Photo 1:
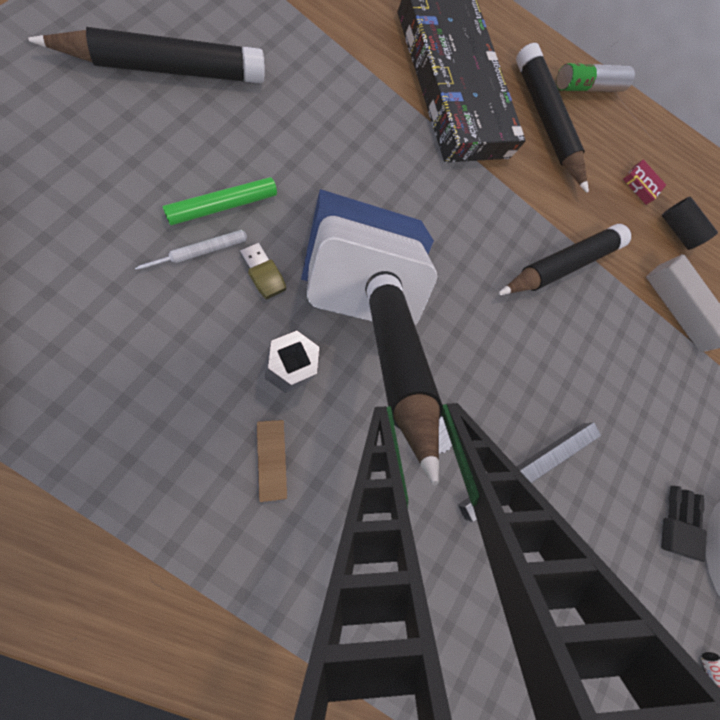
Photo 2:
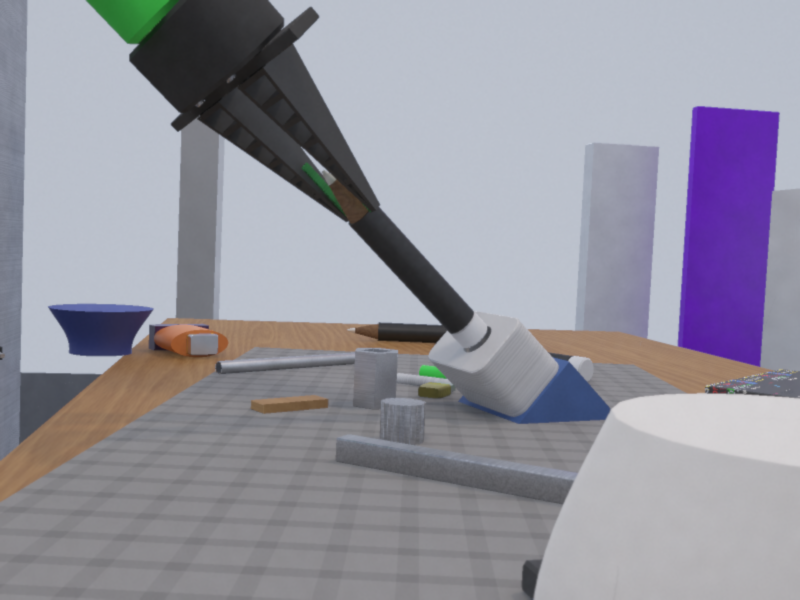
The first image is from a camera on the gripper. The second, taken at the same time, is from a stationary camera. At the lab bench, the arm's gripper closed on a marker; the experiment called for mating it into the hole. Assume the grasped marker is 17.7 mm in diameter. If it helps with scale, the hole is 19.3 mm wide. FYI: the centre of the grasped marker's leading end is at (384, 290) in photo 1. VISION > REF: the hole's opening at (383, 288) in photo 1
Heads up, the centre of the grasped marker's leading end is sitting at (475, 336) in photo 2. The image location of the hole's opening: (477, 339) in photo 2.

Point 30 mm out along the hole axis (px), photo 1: (391, 316)
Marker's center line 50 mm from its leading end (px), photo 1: (398, 342)
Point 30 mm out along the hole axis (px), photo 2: (442, 301)
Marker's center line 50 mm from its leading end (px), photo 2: (416, 272)
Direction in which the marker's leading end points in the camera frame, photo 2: [0.64, 0.68, 0.35]
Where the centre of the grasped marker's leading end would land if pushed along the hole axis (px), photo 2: (477, 339)
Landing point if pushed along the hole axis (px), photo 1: (383, 288)
